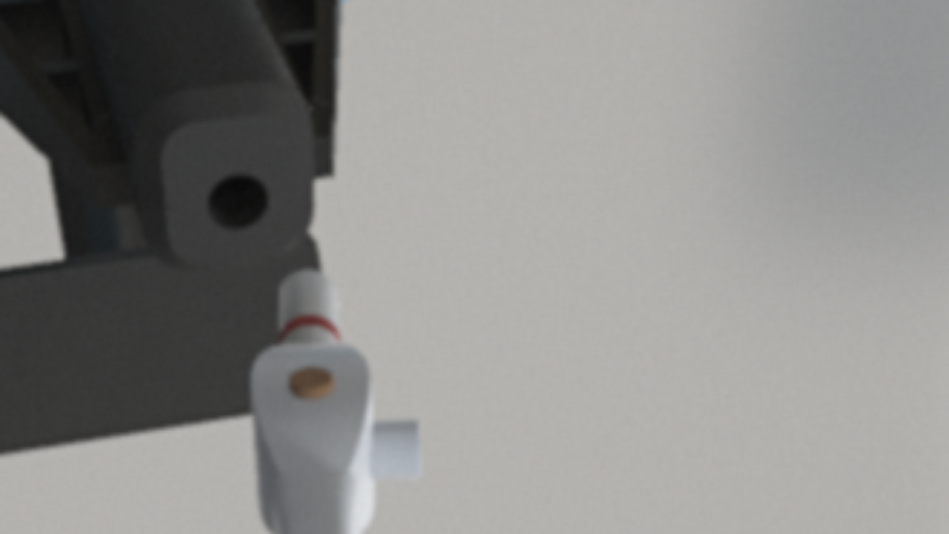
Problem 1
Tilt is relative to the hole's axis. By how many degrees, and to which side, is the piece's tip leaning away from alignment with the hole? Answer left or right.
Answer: 9 degrees, right
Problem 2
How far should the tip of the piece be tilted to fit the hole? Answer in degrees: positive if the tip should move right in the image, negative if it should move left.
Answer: -9°
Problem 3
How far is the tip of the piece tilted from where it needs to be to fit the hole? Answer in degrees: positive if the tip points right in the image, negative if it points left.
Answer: +9°
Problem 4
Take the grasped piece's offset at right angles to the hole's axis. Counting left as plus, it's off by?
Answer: -2.3 mm
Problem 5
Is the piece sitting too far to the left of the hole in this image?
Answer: No
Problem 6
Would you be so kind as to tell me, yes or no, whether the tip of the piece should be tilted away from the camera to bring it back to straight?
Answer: No
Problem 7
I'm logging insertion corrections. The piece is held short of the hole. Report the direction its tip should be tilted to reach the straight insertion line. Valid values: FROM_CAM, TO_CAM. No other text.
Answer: TO_CAM
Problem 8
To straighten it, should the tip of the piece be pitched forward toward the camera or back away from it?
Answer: The tip should be pitched forward toward the camera.
